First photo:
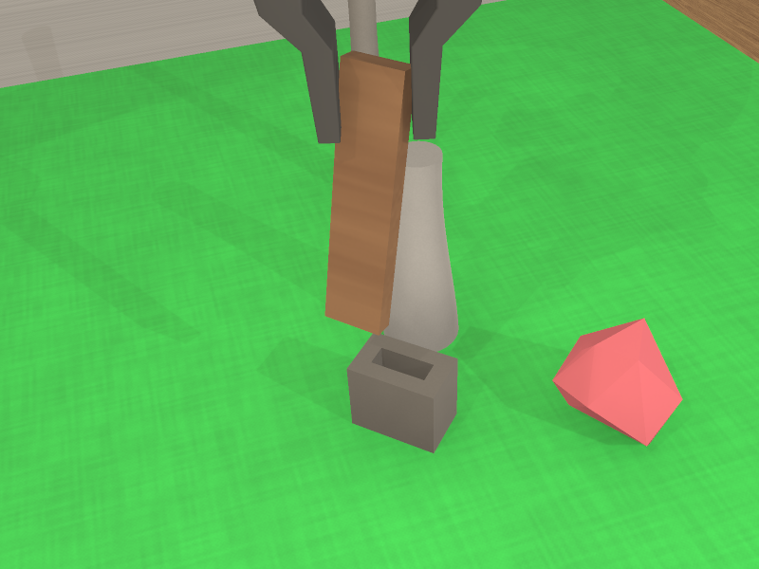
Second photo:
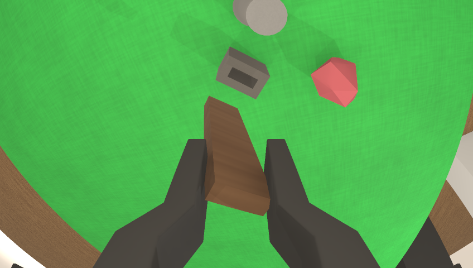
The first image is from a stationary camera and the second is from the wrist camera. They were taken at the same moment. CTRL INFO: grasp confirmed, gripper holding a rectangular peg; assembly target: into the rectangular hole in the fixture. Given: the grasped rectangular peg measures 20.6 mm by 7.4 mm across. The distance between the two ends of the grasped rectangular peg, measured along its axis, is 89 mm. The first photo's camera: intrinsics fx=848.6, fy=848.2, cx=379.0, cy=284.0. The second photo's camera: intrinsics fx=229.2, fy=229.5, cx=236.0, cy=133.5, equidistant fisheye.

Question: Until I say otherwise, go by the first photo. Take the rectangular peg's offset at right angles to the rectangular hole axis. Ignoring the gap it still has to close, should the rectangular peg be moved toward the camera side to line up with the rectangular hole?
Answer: No

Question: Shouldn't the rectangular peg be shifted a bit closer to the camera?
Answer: No

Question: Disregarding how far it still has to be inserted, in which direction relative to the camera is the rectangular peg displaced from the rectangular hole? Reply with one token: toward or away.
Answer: toward

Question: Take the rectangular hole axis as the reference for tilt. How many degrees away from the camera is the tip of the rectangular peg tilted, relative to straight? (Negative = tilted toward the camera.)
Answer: -9°

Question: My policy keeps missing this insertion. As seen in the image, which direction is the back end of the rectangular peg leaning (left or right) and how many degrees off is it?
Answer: Right, 8 degrees

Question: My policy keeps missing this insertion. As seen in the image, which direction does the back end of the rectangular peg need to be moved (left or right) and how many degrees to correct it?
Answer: Left, 8 degrees

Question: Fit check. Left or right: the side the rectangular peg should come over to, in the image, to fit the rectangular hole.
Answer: Right

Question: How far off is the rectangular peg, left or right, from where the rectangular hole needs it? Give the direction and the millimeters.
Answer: 15.1 mm left

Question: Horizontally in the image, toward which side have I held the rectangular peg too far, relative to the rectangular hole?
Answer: The left.

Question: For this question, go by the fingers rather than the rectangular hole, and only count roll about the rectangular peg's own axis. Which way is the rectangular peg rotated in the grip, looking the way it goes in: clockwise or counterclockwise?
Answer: clockwise

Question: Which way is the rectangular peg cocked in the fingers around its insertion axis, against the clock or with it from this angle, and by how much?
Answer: With the clock, 27°
